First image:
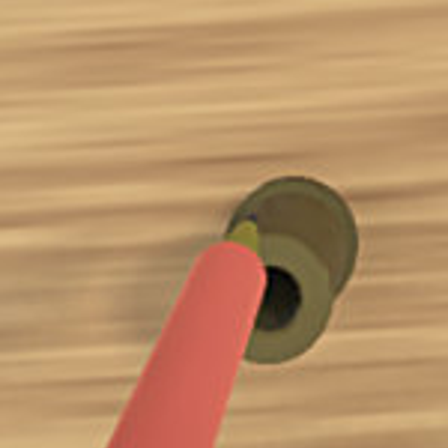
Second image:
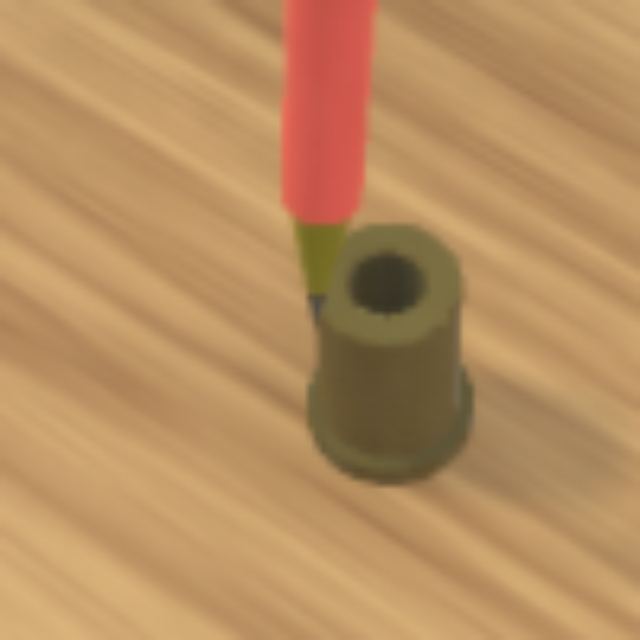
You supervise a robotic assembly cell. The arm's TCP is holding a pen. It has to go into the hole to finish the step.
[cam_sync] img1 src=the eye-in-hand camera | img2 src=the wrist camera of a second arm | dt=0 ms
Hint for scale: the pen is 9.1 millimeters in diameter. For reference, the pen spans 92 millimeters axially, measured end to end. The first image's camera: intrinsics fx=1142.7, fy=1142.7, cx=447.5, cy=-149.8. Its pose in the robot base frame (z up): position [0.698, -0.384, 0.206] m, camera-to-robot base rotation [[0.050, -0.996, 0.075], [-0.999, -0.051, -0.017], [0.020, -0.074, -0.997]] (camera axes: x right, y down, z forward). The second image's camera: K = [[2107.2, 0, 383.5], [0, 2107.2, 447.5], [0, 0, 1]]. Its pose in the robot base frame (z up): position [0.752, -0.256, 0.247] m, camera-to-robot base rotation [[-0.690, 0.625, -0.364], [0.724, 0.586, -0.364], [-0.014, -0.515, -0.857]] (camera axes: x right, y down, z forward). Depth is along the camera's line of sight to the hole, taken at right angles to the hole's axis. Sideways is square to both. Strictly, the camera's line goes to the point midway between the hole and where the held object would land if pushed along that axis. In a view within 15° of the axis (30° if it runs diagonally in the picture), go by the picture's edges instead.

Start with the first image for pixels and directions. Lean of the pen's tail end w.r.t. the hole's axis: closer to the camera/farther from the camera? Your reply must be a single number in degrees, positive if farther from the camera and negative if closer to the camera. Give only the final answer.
6
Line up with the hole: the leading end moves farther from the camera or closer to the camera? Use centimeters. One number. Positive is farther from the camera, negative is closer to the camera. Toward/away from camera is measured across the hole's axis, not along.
1.22
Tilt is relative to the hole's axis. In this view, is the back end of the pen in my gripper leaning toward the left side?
No
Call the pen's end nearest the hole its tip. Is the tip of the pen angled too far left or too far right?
Too far left
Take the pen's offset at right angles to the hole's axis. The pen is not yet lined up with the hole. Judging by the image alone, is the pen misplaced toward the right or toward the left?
Toward the left
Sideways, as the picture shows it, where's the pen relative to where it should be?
Too far left
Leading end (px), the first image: (253, 216)
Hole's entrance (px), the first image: (268, 299)
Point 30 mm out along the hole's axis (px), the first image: (234, 378)
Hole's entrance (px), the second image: (387, 281)
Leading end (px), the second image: (315, 315)
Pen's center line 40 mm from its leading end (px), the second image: (327, 68)
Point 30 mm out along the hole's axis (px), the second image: (384, 126)
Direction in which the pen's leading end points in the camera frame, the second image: [-0.06, 0.59, 0.80]
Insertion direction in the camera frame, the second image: [0.01, 0.51, 0.86]
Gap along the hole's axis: 0.91 cm
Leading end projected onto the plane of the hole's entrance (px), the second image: (318, 358)
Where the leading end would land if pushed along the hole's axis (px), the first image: (262, 201)
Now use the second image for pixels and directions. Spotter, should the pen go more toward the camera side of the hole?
No
